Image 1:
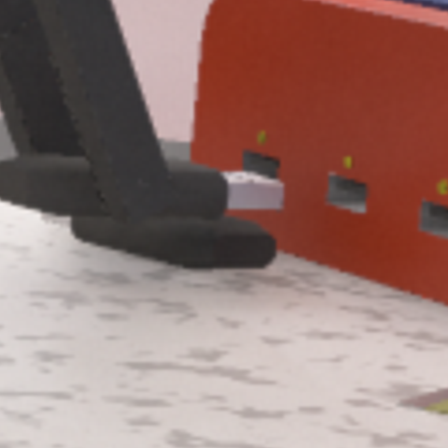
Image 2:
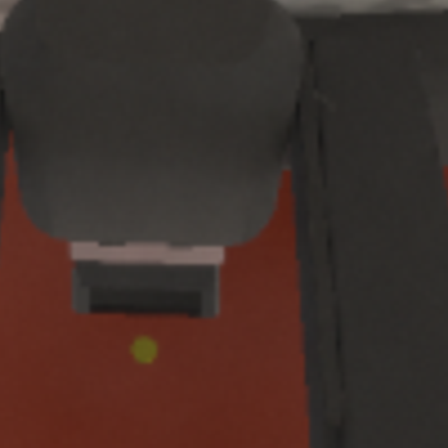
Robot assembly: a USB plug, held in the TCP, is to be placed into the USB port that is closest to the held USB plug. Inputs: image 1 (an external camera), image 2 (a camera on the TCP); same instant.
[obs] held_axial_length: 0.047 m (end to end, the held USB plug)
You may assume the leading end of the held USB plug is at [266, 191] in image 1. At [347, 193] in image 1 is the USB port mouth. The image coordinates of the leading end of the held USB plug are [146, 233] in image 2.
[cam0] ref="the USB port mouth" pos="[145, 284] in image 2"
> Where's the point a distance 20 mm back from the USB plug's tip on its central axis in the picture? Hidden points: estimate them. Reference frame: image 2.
[148, 155]

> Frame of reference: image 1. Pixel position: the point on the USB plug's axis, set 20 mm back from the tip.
[159, 188]

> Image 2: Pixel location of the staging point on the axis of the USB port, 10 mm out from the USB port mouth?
[146, 252]

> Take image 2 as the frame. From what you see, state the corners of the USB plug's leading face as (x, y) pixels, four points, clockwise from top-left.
[71, 201], [222, 206], [222, 266], [69, 260]

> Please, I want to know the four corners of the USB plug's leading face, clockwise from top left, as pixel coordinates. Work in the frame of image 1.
[249, 172], [285, 183], [283, 210], [246, 199]

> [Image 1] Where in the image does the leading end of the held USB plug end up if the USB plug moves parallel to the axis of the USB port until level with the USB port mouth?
[347, 193]

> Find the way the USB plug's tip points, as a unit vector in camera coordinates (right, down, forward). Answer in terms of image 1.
[0.86, 0.04, 0.50]

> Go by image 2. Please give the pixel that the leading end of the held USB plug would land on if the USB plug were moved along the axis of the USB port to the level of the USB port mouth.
[145, 284]

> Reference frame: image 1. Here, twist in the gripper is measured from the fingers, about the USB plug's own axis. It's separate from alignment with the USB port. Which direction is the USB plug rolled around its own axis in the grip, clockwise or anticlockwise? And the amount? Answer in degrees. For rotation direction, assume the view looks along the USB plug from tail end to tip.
0 deg
